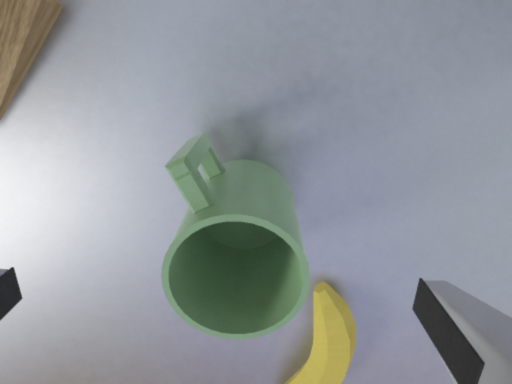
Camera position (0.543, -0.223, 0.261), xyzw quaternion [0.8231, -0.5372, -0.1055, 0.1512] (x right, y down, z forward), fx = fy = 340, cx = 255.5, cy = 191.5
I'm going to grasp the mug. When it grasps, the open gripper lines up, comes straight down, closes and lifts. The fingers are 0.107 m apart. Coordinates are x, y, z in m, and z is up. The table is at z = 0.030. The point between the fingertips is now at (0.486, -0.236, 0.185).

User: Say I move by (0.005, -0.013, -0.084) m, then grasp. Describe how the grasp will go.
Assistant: It's held firmly, and lifts cleanly.
